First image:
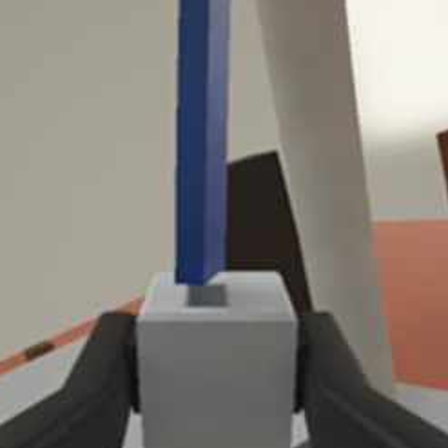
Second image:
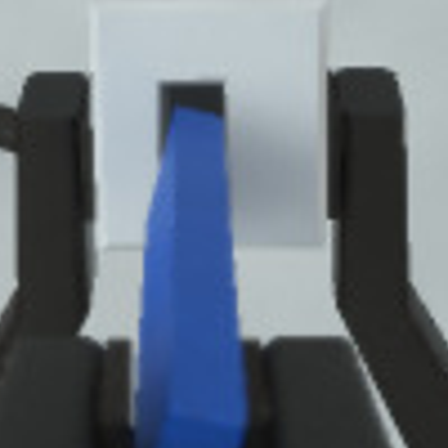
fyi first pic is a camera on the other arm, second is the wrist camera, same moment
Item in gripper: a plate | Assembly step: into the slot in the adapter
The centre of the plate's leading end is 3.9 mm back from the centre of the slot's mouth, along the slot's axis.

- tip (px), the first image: [200, 276]
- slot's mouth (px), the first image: [206, 293]
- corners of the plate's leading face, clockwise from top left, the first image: [174, 284], [197, 266], [224, 269], [204, 287]
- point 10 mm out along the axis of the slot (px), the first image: [206, 244]
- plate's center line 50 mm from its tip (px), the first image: [205, 20]
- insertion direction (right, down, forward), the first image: [0.00, 0.97, 0.26]
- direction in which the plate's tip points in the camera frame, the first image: [-0.02, 0.97, 0.25]
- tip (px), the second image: [183, 169]
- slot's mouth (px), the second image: [193, 151]
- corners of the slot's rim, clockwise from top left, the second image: [160, 84], [224, 83], [226, 215], [163, 216]
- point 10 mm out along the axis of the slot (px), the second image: [192, 177]
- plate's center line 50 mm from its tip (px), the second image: [183, 340]
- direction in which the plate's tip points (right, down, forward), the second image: [0.00, -0.38, 0.93]
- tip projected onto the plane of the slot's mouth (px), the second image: [184, 159]
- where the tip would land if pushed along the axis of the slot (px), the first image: [200, 295]
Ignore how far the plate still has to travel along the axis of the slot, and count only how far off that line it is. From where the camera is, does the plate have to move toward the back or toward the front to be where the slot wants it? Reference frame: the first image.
back
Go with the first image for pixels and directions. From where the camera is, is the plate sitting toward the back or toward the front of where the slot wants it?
front
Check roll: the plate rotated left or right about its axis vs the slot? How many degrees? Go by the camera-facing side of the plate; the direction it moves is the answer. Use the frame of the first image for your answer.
left, 15°
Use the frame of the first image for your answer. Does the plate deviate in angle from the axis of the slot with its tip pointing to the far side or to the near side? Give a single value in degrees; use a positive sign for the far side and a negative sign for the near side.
0
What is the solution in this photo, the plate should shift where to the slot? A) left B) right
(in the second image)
B
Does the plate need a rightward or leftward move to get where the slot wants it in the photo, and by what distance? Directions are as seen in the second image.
Rightward, 1 mm
